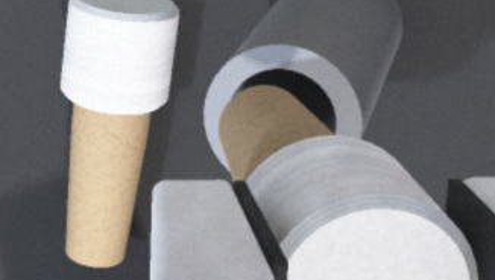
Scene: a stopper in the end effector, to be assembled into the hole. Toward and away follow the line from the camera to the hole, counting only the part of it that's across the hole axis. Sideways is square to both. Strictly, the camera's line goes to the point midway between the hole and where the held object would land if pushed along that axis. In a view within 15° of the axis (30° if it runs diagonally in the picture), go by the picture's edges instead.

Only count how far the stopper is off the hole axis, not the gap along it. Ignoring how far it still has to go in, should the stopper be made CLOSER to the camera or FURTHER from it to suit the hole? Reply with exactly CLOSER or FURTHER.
FURTHER

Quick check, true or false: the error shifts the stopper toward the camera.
True

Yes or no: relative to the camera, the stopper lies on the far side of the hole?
No

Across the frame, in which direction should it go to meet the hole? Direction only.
right

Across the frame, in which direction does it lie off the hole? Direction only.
left

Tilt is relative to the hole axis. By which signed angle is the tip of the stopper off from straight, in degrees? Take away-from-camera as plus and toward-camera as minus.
+12.2°

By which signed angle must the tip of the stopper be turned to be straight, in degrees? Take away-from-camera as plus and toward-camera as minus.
-12.2°

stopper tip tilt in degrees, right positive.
-19.2

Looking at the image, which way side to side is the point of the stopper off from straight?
Left
